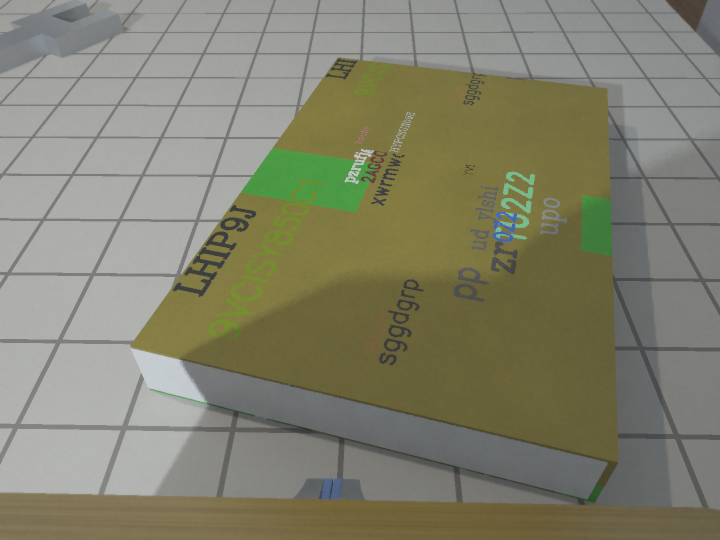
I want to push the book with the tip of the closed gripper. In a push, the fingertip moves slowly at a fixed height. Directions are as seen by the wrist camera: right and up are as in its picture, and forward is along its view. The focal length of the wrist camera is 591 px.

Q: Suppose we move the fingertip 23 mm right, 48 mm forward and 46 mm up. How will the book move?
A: It slides along with almost no turn.

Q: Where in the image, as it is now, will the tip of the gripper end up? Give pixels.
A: (408, 298)

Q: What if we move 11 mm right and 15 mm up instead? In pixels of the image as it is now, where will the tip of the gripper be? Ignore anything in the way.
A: (376, 429)

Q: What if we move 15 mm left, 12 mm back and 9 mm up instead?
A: (268, 469)

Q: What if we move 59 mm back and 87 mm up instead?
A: (315, 57)
